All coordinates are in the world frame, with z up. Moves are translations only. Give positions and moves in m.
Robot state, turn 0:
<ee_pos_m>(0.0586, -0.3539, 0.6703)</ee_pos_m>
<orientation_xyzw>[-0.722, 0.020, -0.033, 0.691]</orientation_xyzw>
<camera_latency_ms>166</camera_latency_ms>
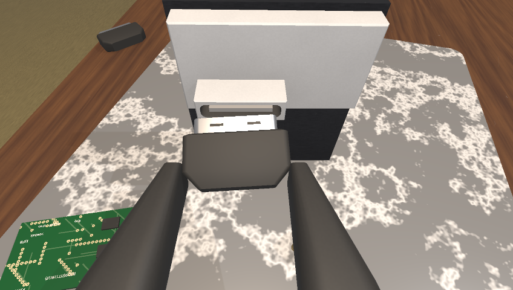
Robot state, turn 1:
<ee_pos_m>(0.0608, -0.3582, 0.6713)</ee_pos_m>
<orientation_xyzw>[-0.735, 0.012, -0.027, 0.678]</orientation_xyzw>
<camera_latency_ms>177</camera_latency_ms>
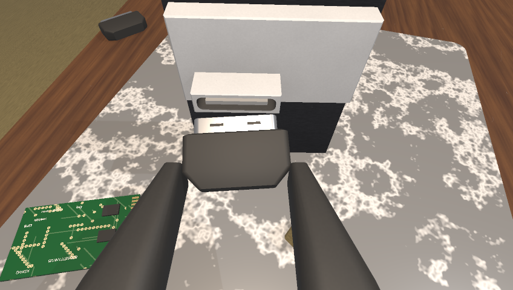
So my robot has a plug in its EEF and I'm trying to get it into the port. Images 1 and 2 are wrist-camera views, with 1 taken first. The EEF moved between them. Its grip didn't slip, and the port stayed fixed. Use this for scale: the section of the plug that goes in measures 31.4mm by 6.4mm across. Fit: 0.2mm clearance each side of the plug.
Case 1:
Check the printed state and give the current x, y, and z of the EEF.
(0.0608, -0.3582, 0.6713)
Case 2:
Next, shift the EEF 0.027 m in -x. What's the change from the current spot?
(-0.0270, 0.0000, 0.0000)
